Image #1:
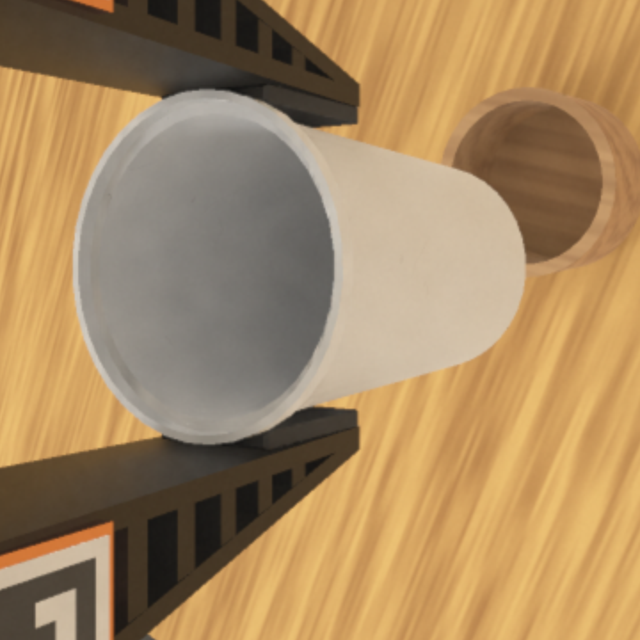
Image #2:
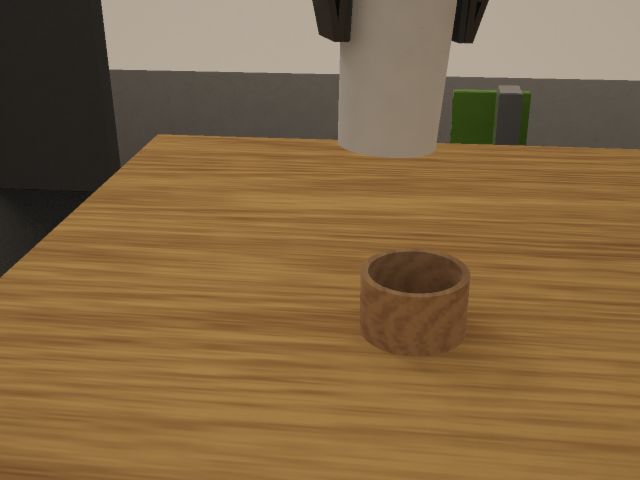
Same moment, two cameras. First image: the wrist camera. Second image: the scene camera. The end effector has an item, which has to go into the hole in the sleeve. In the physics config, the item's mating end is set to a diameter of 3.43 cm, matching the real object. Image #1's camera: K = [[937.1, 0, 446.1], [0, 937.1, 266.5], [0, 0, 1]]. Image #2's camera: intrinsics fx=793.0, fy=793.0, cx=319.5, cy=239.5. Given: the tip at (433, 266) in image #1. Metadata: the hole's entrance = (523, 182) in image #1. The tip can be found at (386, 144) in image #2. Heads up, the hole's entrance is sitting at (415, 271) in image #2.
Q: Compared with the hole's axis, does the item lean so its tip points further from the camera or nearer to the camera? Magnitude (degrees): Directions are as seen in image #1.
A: 1° nearer
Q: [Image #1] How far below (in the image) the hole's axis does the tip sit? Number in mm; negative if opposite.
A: 15
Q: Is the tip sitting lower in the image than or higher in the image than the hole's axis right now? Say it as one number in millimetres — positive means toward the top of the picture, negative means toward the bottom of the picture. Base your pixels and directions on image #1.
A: -15
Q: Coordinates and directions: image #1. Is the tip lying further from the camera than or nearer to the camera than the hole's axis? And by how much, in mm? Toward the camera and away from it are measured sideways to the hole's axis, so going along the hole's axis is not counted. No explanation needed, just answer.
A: 4 mm nearer
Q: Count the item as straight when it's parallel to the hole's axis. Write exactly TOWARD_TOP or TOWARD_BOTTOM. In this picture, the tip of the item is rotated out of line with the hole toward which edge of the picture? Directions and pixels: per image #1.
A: TOWARD_BOTTOM
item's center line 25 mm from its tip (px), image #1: (352, 267)
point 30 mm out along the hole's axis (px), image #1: (467, 181)
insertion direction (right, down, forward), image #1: [0.44, -0.07, 0.89]
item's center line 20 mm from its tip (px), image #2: (391, 87)
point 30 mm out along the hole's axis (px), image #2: (418, 199)
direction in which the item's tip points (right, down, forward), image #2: [-0.05, 0.93, 0.37]
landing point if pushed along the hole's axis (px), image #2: (382, 281)
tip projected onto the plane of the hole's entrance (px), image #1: (543, 249)
